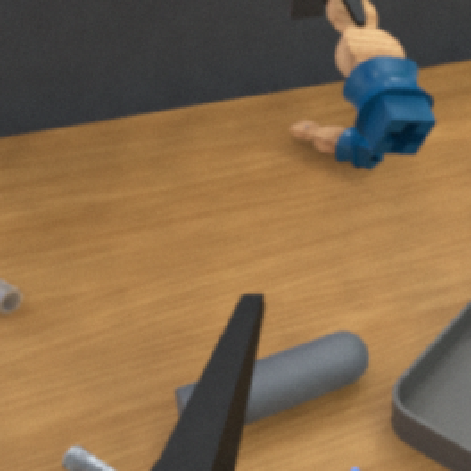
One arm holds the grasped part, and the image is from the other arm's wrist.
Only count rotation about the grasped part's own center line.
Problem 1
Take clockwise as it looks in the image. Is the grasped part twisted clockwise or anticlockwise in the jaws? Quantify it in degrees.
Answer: 16 degrees clockwise
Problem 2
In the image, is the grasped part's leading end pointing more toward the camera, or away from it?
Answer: Toward
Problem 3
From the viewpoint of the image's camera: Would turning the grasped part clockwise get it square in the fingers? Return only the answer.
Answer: No
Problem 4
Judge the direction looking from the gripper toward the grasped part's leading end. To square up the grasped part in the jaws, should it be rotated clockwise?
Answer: Yes
